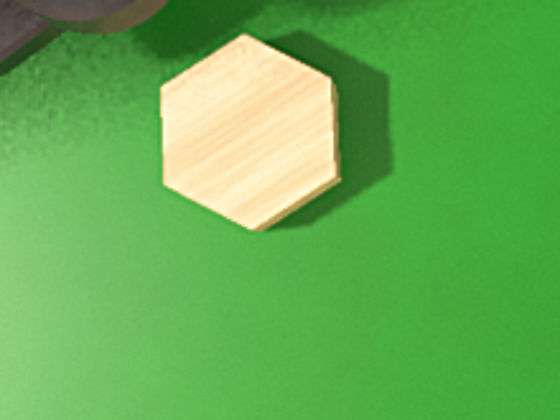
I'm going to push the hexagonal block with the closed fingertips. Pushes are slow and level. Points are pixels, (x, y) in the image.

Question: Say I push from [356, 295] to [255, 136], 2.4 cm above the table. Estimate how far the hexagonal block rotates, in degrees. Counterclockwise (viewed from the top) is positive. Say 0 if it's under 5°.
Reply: 0
